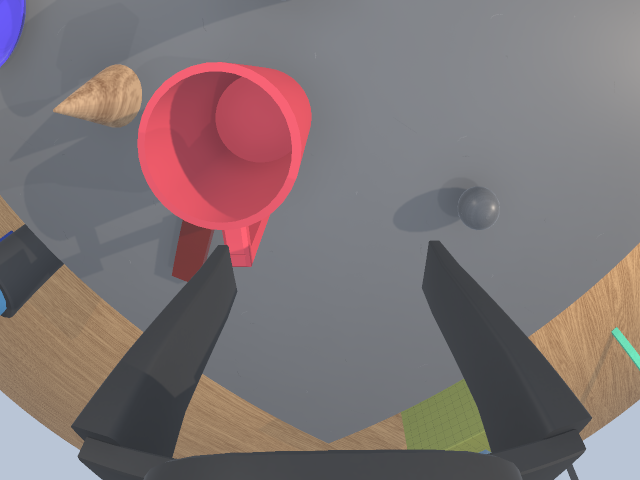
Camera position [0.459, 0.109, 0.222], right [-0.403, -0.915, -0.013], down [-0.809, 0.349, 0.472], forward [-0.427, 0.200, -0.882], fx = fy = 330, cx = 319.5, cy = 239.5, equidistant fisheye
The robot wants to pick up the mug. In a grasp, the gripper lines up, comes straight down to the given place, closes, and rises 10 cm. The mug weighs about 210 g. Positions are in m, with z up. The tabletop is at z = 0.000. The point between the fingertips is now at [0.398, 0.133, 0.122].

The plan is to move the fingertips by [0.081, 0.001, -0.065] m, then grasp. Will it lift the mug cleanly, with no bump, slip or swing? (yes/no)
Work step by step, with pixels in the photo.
Open fingertips: [191, 72] and [334, 60]
Their height above the table: 0.056 m
Way in: a finger hits the mug at [152, 97].
Answer: no

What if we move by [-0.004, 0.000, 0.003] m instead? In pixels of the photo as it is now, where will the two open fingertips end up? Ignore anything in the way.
[237, 283] and [429, 279]

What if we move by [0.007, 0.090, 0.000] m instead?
[87, 312] and [212, 321]

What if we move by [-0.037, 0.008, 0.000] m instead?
[261, 340] and [425, 336]

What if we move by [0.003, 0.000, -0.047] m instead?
[253, 214] and [398, 210]

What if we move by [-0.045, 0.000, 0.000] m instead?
[287, 348] and [446, 341]

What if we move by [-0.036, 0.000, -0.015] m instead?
[280, 311] and [434, 306]

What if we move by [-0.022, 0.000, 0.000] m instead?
[260, 311] and [436, 306]

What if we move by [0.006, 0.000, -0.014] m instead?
[234, 239] and [412, 235]
